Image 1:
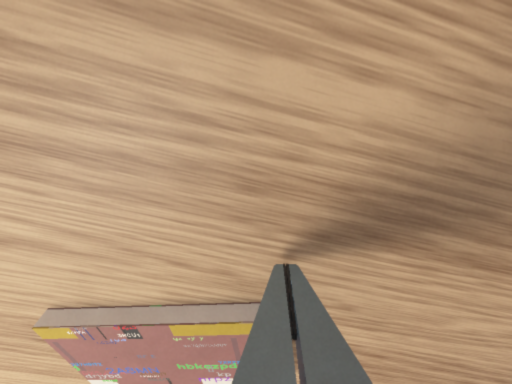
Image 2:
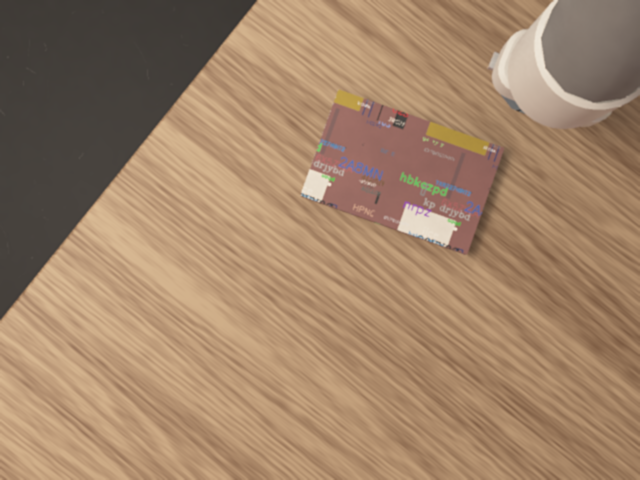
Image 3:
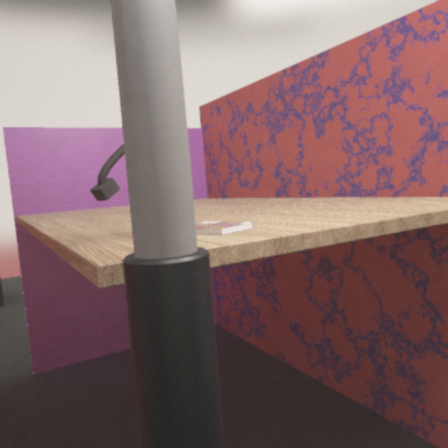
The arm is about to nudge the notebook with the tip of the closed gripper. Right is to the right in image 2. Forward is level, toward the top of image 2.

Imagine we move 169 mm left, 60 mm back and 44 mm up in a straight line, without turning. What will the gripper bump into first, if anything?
Nothing
